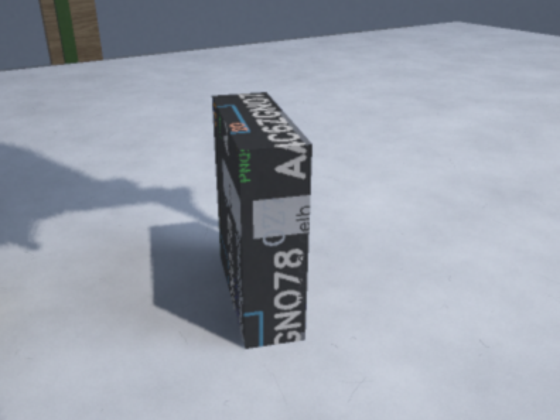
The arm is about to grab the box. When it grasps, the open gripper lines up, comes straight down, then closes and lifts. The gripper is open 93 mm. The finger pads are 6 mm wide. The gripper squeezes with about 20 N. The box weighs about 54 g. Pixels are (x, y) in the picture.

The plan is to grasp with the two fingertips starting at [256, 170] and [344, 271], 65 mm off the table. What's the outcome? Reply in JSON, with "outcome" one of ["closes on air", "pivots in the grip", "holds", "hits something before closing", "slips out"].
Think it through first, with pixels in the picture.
Way in: a finger hits the box at [249, 110].
Answer: {"outcome": "hits something before closing"}
